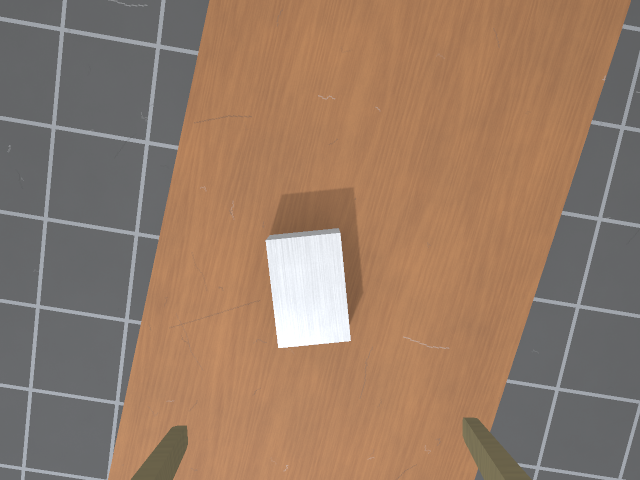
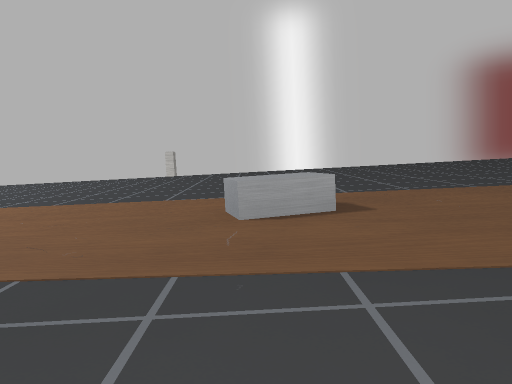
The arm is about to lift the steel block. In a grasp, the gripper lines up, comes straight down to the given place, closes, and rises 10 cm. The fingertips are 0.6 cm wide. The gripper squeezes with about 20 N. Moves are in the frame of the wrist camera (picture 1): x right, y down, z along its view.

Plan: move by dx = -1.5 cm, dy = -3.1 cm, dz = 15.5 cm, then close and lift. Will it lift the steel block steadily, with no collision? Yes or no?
Yes

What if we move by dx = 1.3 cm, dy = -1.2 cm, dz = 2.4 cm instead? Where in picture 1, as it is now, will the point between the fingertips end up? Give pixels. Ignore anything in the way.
[369, 354]

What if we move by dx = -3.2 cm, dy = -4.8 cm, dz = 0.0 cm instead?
[193, 228]
